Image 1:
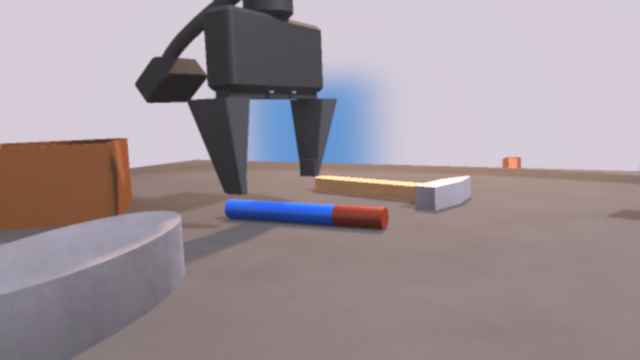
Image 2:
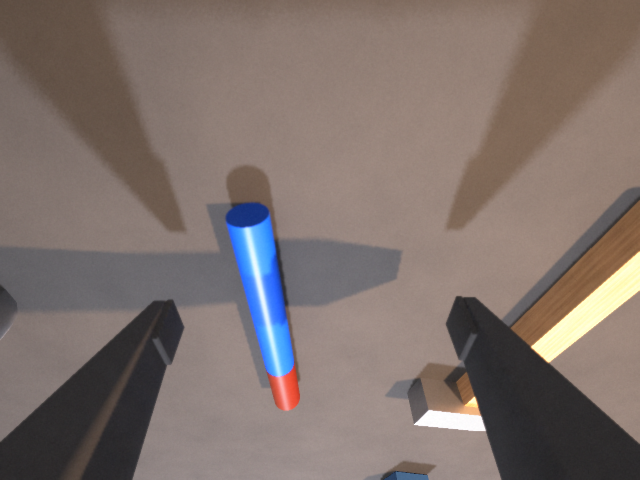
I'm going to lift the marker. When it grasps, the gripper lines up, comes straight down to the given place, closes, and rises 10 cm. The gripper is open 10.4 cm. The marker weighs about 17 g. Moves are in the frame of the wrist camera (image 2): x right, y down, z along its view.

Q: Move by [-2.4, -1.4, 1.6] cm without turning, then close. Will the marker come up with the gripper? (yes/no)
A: yes

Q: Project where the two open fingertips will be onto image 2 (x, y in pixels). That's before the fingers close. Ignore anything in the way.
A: [138, 273] and [379, 271]

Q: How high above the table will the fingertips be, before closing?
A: 0.6 cm

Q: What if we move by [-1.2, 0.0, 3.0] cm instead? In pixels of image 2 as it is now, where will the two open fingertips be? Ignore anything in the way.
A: [180, 299] and [400, 297]
